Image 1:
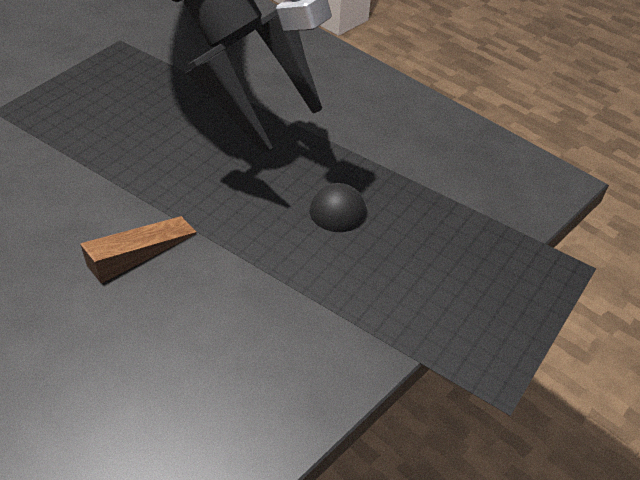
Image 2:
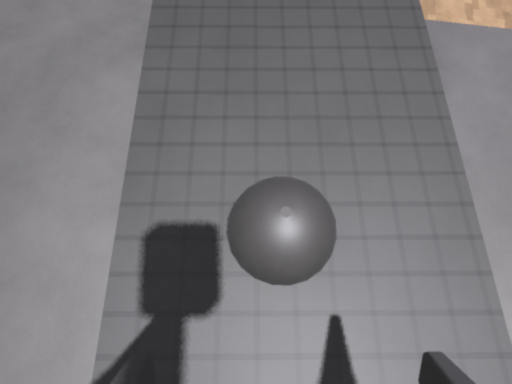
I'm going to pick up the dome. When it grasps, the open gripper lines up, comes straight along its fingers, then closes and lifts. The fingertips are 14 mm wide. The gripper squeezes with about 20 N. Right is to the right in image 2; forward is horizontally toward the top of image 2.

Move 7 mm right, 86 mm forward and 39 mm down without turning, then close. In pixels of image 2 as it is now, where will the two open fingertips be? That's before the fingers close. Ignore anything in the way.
[208, 163] and [366, 164]

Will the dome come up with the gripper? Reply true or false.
false

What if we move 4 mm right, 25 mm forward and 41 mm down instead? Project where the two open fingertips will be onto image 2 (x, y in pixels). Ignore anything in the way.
[196, 293] and [377, 293]
